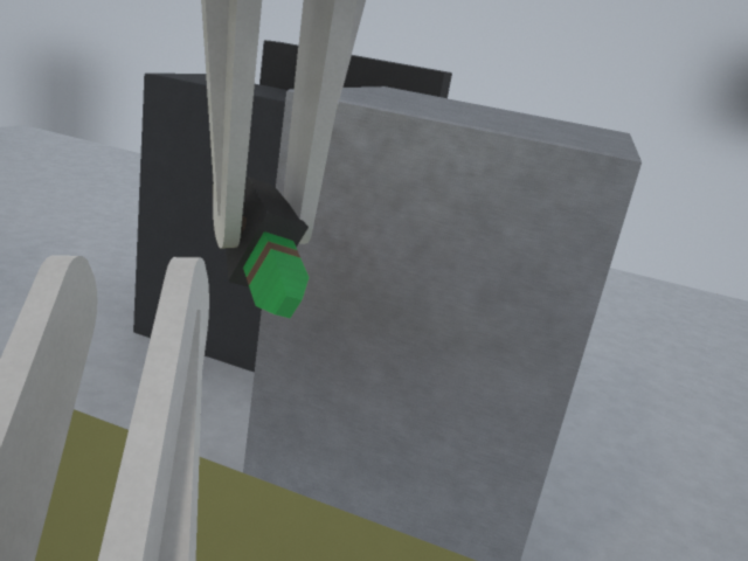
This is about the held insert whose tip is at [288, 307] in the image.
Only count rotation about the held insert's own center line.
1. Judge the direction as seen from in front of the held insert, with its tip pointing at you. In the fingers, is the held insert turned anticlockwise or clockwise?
Clockwise
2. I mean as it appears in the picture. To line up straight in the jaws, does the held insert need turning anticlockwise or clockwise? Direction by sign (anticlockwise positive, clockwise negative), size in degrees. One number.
+22
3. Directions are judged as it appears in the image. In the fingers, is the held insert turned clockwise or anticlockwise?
Clockwise
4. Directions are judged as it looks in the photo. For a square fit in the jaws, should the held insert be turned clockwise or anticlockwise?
Anticlockwise
